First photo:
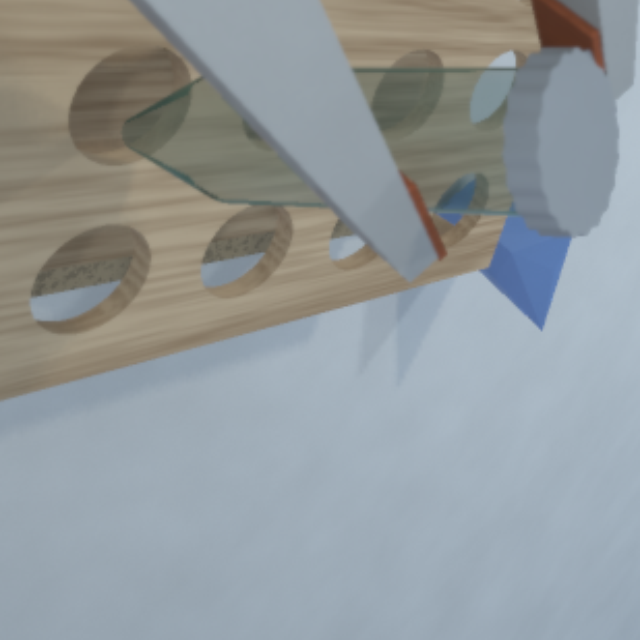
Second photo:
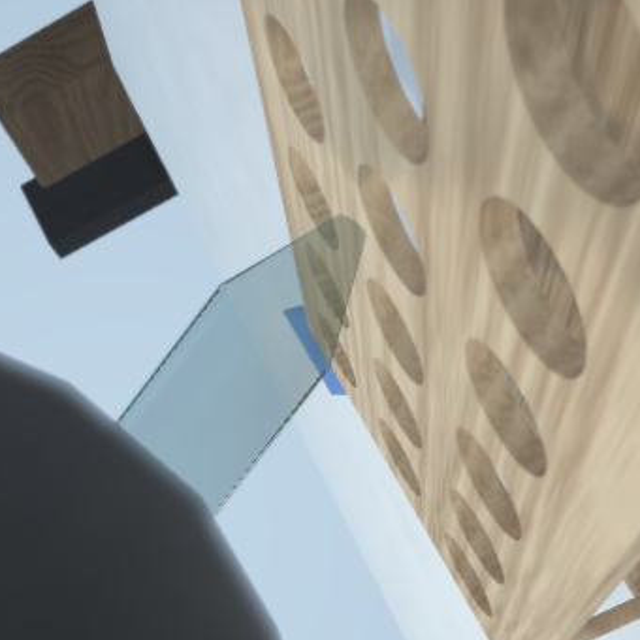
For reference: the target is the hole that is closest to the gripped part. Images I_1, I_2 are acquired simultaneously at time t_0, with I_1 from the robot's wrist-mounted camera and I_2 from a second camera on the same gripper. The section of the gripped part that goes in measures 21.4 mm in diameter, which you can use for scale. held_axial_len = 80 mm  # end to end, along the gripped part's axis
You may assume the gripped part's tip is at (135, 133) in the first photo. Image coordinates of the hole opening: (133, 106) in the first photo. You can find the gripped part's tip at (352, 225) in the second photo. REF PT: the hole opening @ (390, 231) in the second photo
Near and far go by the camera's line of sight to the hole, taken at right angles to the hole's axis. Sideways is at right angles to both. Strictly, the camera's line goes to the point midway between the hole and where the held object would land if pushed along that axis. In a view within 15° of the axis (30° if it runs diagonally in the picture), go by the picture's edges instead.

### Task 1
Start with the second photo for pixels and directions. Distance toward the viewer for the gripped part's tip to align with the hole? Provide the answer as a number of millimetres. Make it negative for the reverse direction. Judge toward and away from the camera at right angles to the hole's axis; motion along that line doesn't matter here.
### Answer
-1.3

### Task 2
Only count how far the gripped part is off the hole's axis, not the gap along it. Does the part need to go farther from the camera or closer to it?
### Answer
Farther from the camera, by 1.3 mm.

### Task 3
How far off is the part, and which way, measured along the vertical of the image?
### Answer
3.5 mm toward the top

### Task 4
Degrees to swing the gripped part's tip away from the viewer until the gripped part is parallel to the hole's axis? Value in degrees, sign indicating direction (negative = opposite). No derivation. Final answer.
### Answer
-7

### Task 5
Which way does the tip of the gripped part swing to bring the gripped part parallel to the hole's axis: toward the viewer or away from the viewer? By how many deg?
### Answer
7° toward

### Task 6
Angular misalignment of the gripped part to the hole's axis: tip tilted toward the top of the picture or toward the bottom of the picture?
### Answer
Up

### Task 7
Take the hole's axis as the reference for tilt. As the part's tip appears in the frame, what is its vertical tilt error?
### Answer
Tip tilted up
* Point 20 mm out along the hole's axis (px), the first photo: (215, 160)
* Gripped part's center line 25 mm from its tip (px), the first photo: (261, 136)
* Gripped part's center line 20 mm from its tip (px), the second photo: (271, 331)
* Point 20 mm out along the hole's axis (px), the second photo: (273, 293)
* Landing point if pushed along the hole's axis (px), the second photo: (382, 209)
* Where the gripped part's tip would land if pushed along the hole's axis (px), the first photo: (114, 119)
